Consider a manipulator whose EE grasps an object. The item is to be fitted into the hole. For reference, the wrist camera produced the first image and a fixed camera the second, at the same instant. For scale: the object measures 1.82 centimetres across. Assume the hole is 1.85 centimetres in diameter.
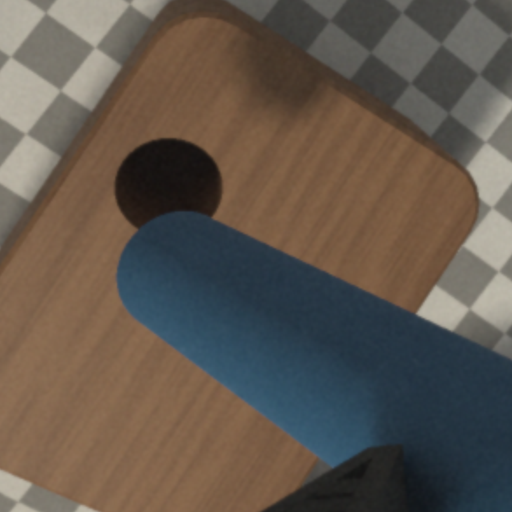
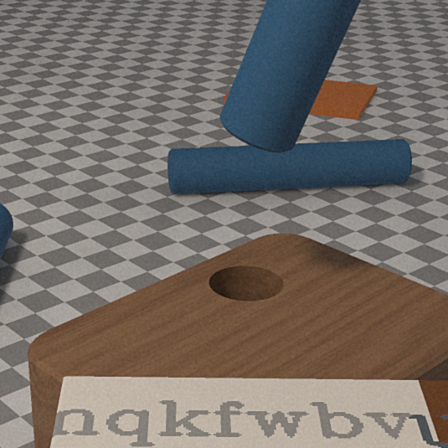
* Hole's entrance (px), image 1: (169, 188)
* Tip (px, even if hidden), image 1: (177, 270)
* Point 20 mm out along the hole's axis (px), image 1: (168, 215)
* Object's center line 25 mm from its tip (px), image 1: (244, 310)
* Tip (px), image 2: (255, 134)
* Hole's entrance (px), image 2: (246, 282)
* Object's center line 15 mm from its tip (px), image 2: (281, 73)
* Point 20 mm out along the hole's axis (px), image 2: (249, 208)
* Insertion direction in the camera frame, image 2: [0.00, 0.86, 0.50]
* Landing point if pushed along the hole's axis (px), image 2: (248, 289)
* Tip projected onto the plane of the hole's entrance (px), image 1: (176, 205)

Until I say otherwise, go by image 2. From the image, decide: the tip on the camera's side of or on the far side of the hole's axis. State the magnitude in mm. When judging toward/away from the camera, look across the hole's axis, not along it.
Camera's side, 3.4 mm

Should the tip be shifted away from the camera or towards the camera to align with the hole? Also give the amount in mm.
Away, 3.4 mm

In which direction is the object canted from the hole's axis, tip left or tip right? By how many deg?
Left, 20°

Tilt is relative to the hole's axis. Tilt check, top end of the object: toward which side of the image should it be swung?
Left

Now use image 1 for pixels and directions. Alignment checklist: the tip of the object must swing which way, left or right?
right

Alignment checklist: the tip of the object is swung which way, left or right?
left
